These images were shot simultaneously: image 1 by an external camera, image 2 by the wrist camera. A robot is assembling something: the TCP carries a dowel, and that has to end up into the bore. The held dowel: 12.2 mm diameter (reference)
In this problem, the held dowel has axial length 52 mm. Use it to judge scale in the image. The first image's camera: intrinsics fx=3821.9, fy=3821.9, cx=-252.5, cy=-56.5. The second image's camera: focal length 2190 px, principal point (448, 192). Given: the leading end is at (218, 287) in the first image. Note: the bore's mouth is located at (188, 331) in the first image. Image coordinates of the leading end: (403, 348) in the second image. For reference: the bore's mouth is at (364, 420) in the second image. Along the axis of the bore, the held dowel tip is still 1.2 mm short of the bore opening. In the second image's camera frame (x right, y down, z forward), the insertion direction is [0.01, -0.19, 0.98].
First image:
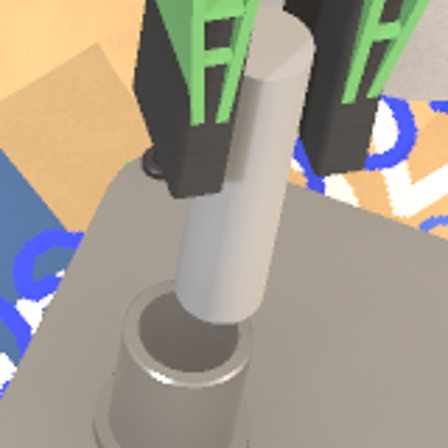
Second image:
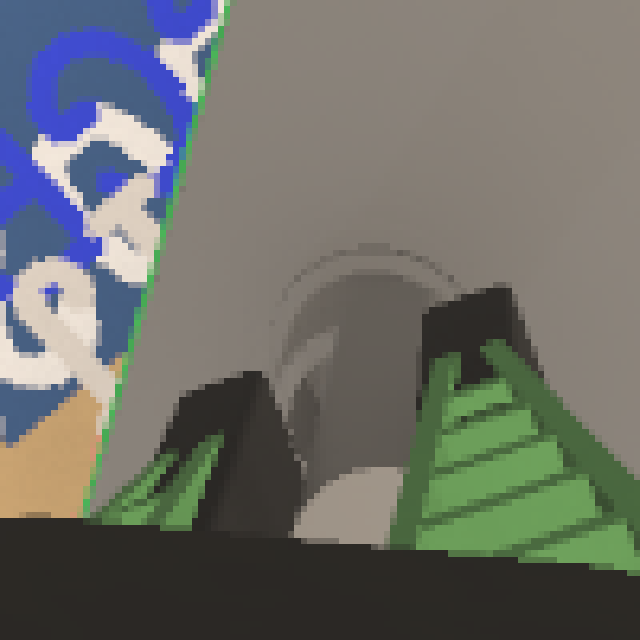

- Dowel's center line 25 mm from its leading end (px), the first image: (240, 173)
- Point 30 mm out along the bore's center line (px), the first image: (214, 195)
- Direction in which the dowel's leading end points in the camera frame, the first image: [-0.02, 0.66, 0.75]
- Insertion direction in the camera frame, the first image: [-0.02, 0.66, 0.75]
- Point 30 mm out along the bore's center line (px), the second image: (347, 536)
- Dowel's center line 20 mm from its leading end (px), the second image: (396, 414)
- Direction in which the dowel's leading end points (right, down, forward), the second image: [0.01, -0.19, 0.98]
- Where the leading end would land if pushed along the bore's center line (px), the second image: (403, 344)
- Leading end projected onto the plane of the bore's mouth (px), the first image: (217, 292)

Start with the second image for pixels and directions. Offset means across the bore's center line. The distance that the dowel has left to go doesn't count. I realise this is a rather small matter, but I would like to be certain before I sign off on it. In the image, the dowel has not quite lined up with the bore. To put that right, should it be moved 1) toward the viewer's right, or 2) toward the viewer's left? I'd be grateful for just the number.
2

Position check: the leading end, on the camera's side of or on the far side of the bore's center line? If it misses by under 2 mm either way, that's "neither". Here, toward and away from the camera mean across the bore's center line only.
Camera's side

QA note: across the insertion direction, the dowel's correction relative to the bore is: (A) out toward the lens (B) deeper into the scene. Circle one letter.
B

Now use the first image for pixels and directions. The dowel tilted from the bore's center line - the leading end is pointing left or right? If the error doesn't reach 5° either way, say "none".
none
